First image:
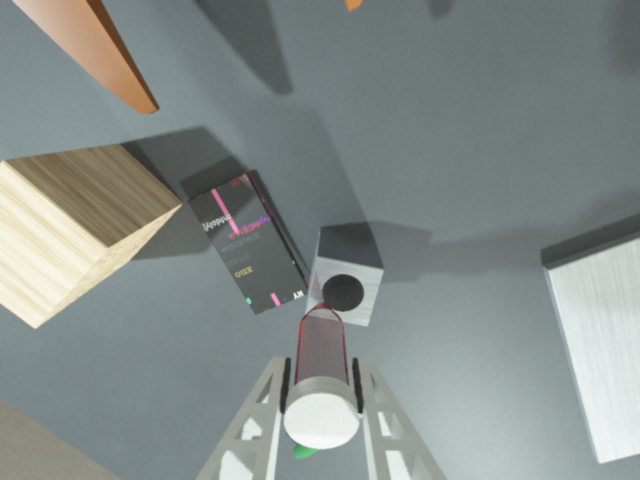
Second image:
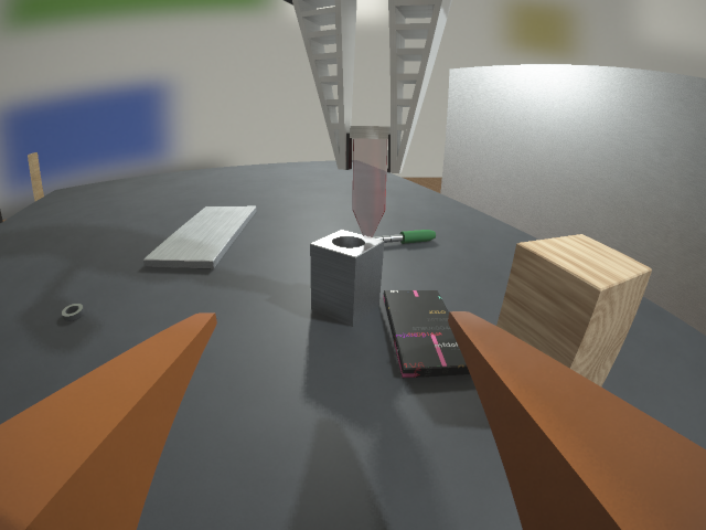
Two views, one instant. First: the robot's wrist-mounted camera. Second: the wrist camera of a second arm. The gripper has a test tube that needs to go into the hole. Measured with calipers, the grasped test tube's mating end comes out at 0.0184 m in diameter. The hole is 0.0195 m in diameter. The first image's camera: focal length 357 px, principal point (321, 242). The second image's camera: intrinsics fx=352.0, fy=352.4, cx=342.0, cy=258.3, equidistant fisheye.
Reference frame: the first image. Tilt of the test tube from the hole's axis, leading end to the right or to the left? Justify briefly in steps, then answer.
Leading end at (321, 305)
50 mm back along its center line: (321, 388)
If it were straight, that would be at (316, 383)
The difference has a component of 5.3 px to the right
At about 3.05 px/mm, that's 5.3 / 3.05 = 1.7 mm
Its back end leans asin(1.7 / 50) = 2° that way, so its leading end points to the left
Answer: Left
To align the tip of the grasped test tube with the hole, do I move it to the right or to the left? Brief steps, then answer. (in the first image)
Leading end at (321, 305), hole at (342, 293)
Gap along the axis ≈ 2.2 mm
Pushed straight in, it lands at (321, 303)
Its miss has a component of 21.1 px to the left
Scale that way ≈ 2.17 px/mm
Offset = 21.1 / 2.17 = 9.7 mm
Answer: Right
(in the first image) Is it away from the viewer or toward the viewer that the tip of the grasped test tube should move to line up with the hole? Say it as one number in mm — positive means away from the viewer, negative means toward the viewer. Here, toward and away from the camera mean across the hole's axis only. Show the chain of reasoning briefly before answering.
The first image: leading end at (321, 305), hole at (342, 293)
The second image: leading end at (367, 238), hole at (348, 241)
Let g be the gap along the axis, d the offset away from the first image's camera, and s the offset to the right in the first image
s ≈ -9.7 mm
In the first image it looks 5.4 mm out along the axis: 0.47 g + 0.88 d + 0.05 s = 5.4
In the second image it looks 2.6 mm out along the axis: 0.93 g + 0.33 d + 0.14 s = 2.6
Solving: g = 2.3 mm, d = 5.4 mm
Answer: -5.4
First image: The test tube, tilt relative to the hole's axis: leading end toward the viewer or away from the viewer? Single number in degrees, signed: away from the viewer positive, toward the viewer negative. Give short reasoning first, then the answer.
Leading end at (321, 305)
50 mm back along its center line: (321, 388)
If it were straight, that would be at (316, 383)
The difference has a component of 4.9 px away from the viewer
At about 2.44 px/mm, that's 4.9 / 2.44 = 2.0 mm
Its back end leans asin(2.0 / 50) = 2° that way, so its leading end points toward the viewer
Answer: -2
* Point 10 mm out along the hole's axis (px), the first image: (343, 304)
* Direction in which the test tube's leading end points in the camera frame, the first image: [0.00, -0.38, 0.92]
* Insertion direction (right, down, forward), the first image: [0.03, -0.34, 0.94]
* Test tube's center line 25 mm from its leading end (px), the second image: (369, 194)
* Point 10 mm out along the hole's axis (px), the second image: (348, 225)
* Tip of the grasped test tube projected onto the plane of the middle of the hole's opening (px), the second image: (367, 241)
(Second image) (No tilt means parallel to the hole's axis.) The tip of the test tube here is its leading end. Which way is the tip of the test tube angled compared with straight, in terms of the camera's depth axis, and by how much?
Toward the camera, 3°
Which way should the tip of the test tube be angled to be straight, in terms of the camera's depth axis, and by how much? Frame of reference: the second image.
Away from the camera, 3°
